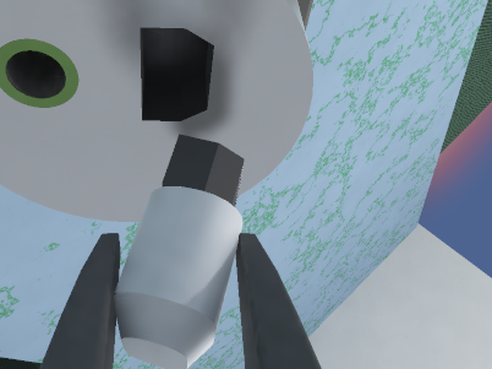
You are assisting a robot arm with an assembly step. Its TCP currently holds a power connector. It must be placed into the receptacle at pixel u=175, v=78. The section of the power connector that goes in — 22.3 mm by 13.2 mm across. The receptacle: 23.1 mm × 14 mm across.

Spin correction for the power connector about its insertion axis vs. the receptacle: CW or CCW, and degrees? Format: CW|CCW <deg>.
CW 2

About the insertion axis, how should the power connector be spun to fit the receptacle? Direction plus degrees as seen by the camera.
CW 2°

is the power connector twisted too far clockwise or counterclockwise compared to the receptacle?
counterclockwise

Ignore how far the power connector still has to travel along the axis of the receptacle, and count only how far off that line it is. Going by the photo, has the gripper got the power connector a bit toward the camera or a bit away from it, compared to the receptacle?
A bit away from the camera, 15.3 mm.

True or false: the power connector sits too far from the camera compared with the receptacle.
True

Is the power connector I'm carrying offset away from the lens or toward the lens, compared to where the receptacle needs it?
It's offset away from the lens.

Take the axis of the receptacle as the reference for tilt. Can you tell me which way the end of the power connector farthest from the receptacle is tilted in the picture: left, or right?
Left

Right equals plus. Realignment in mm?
-6.4 mm

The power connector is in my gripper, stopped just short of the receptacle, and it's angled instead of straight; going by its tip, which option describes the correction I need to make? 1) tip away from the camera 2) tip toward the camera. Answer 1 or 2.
1
